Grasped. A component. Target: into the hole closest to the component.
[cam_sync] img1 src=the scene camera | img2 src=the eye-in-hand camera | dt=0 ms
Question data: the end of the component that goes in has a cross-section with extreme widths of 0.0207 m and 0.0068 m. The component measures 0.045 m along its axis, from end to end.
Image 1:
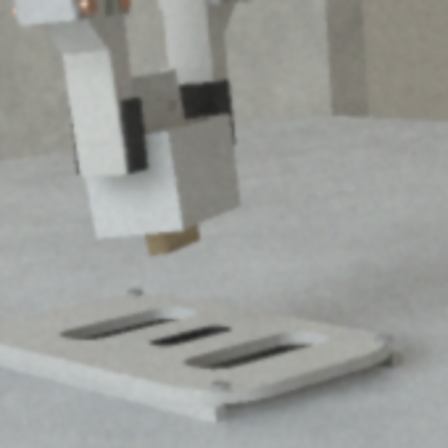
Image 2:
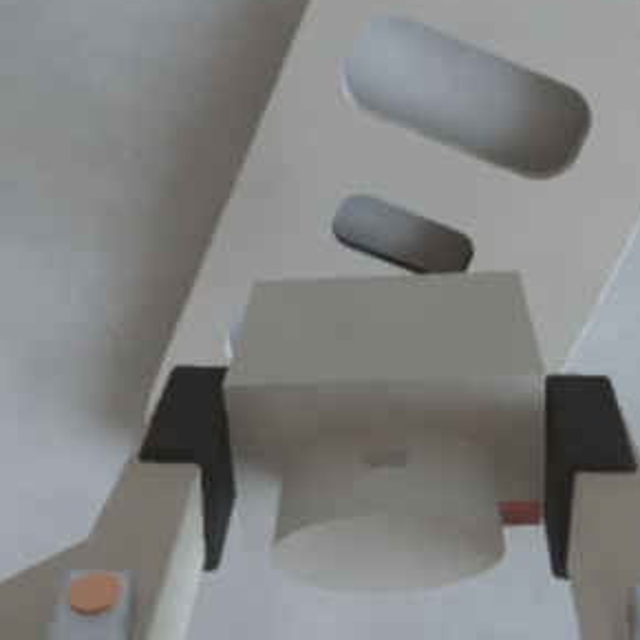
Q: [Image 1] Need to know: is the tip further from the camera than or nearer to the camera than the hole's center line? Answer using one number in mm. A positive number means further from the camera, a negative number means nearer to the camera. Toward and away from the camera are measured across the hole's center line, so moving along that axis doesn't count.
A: 3.4

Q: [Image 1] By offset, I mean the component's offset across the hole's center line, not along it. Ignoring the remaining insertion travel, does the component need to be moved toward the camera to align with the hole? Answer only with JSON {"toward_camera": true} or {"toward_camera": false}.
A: {"toward_camera": true}

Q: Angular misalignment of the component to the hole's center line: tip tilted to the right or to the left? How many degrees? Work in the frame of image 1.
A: 5° right

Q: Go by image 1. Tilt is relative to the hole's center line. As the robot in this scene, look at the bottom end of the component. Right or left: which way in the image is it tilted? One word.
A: right

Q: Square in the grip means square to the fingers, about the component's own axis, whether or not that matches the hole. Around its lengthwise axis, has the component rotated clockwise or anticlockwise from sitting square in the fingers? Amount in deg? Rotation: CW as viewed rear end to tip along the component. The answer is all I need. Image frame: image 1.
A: 4° anticlockwise

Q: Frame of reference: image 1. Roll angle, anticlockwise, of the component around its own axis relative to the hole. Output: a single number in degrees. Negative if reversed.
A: 26

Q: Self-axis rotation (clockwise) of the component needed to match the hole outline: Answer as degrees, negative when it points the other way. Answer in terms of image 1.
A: 26

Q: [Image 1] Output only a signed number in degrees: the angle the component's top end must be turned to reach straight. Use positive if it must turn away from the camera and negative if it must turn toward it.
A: -3
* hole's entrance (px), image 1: [190, 335]
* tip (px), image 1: [174, 247]
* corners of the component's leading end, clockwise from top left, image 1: [146, 255], [180, 241], [202, 239], [169, 253]
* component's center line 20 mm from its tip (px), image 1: [162, 170]
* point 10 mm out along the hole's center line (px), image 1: [187, 297]
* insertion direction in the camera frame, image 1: [0.07, 0.99, 0.16]
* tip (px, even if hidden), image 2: [391, 324]
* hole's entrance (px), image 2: [403, 239]
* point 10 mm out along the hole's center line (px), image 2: [403, 264]
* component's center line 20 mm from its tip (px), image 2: [389, 410]
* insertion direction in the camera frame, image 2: [-0.01, -0.28, 0.96]
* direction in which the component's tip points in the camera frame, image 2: [0.00, -0.37, 0.93]
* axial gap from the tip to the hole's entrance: 22.4 mm
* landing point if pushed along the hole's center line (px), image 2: [391, 259]
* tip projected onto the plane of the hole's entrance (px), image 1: [181, 333]

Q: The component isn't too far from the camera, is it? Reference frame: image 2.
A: Yes, it is.

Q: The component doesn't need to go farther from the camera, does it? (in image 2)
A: No, it doesn't.
